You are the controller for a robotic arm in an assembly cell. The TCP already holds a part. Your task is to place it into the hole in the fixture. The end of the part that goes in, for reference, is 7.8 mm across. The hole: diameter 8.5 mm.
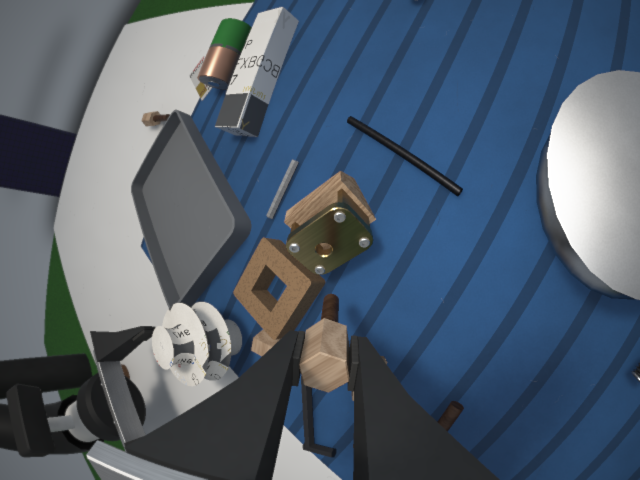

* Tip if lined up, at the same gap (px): (322, 277)
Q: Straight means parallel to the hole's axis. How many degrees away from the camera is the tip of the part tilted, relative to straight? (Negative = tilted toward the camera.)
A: 21.9°
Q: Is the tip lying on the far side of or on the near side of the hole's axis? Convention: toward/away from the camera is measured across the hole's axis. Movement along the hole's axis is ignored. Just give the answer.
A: Far side
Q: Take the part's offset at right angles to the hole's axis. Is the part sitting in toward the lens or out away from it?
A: out
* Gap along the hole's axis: 20.1 mm
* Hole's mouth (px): (323, 249)
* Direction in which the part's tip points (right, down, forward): [0.08, -0.26, 0.96]
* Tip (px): (331, 300)
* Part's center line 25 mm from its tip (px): (329, 326)
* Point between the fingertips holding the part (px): (326, 347)
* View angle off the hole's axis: 39.4°
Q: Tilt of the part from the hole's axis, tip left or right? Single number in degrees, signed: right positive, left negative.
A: 2.0
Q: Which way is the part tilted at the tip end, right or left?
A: Right
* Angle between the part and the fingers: 0.0°
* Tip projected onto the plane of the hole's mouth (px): (331, 273)
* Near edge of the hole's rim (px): (323, 243)
